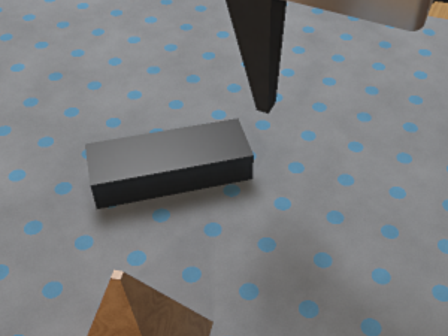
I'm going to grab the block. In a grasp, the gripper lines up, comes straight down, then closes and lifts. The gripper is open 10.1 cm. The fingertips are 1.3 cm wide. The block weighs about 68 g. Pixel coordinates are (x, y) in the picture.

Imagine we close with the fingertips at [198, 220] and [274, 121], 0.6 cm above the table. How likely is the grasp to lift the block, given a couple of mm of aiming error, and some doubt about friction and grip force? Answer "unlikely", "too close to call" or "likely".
unlikely
